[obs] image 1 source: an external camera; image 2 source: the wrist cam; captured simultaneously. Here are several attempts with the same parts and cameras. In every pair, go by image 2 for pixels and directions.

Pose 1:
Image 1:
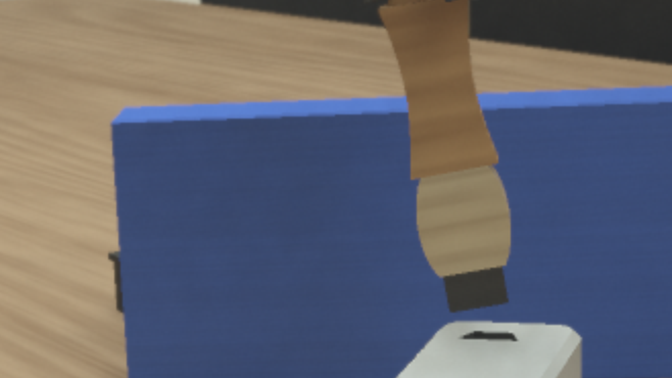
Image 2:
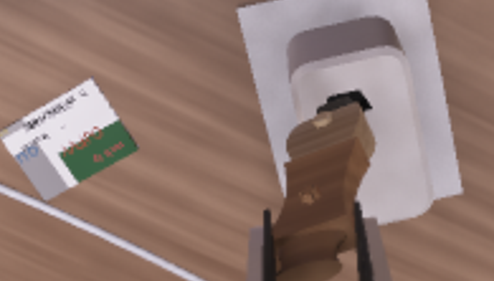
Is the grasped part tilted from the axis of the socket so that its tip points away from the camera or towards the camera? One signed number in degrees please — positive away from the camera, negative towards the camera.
-1.0

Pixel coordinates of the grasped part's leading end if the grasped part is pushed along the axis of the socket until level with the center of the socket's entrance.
(335, 101)

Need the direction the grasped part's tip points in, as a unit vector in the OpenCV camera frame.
[0.10, -0.38, 0.92]

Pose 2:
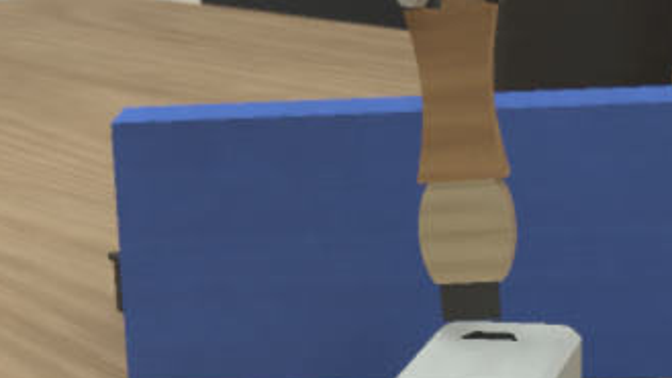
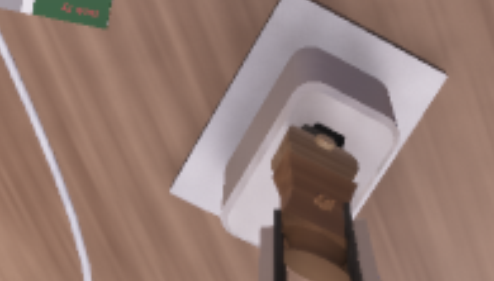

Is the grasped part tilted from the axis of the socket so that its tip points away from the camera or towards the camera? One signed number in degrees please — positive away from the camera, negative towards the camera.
5.5

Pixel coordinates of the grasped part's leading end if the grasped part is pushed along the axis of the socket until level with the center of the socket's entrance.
(313, 133)

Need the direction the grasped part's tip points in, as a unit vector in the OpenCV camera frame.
[0.00, -0.27, 0.96]

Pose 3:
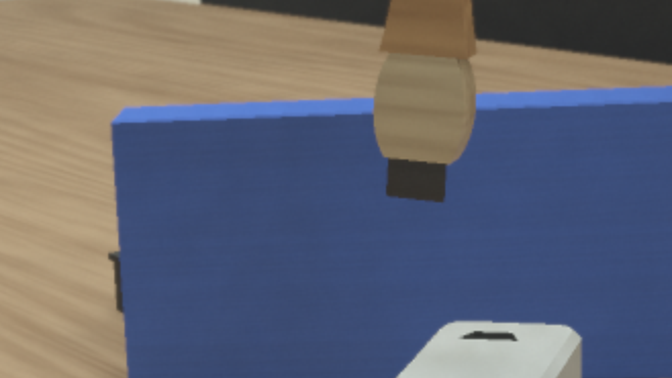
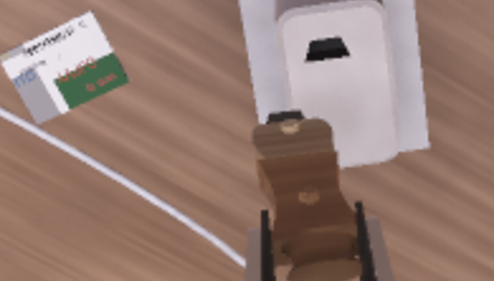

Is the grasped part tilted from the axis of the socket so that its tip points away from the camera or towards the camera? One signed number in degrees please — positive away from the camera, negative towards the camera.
0.1

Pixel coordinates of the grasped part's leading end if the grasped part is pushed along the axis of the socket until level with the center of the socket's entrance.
(283, 78)

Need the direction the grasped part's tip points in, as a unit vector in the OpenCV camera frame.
[-0.12, -0.34, 0.93]

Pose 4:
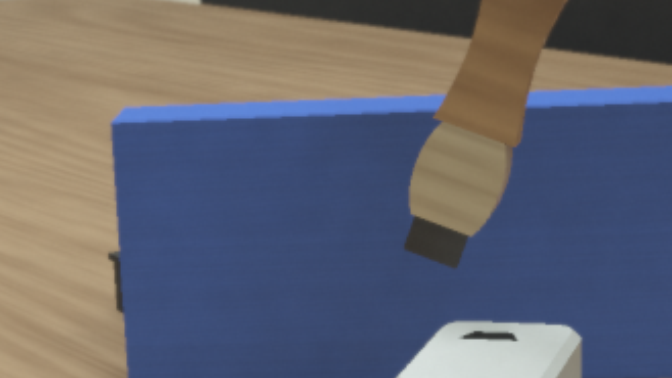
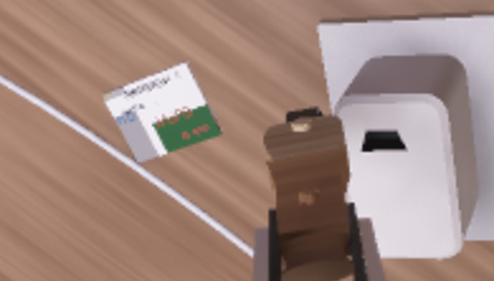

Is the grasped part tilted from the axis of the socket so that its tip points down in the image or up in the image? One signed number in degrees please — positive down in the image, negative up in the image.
3.6

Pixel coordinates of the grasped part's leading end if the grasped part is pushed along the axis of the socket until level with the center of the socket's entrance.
(320, 97)

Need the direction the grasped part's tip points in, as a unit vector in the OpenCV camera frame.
[-0.04, -0.35, 0.94]

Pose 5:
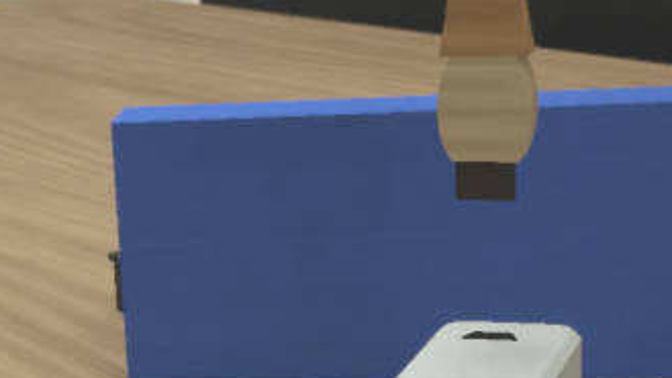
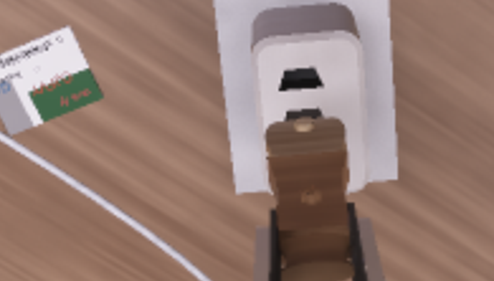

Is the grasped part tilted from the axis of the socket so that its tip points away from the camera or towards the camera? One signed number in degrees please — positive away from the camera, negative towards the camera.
0.0

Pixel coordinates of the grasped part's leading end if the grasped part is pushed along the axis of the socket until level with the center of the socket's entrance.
(300, 78)

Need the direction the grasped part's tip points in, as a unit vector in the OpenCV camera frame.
[-0.04, -0.35, 0.94]

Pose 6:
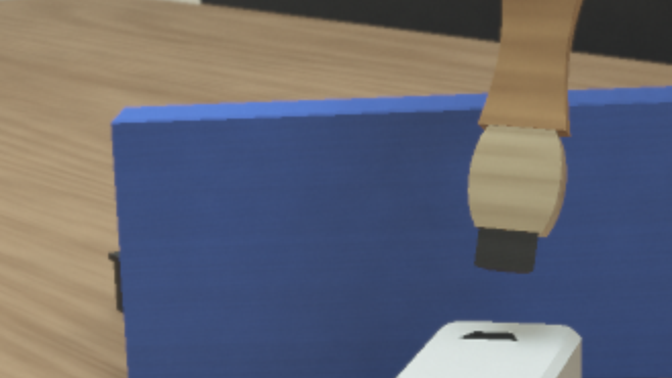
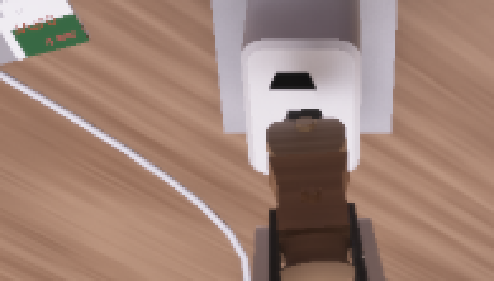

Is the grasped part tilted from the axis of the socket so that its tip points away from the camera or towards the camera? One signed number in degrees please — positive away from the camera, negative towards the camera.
21.4

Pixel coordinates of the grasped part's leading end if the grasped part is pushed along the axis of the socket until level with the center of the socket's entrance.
(305, 81)

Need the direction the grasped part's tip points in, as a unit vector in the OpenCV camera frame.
[-0.04, -0.35, 0.94]
